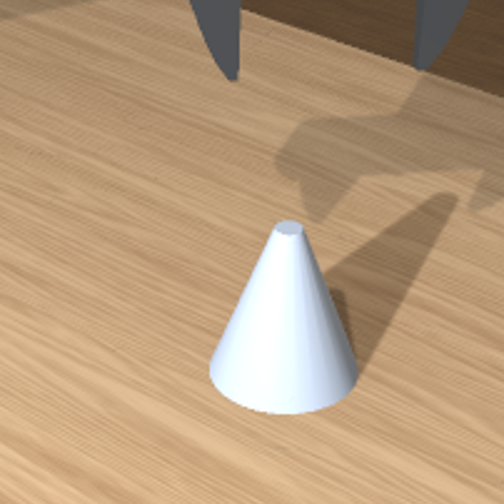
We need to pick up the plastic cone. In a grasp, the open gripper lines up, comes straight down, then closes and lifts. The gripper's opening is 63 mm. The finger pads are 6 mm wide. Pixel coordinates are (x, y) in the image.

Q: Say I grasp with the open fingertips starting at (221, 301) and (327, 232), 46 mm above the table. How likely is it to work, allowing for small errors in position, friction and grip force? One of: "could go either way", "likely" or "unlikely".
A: could go either way
